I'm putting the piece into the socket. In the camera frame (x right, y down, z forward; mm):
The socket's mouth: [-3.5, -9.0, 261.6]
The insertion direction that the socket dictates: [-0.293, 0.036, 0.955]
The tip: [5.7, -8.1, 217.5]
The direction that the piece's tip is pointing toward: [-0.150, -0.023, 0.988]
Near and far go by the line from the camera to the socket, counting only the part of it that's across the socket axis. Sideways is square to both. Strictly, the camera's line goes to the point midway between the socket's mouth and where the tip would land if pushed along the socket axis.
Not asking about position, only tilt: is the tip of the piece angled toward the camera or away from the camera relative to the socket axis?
away

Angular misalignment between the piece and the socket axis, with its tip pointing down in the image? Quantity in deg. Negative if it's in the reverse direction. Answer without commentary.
-1

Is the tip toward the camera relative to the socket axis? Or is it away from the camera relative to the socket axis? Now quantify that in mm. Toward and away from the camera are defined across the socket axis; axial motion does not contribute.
4.6 mm toward

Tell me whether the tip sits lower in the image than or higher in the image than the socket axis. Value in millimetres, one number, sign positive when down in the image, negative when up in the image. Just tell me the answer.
+1.5
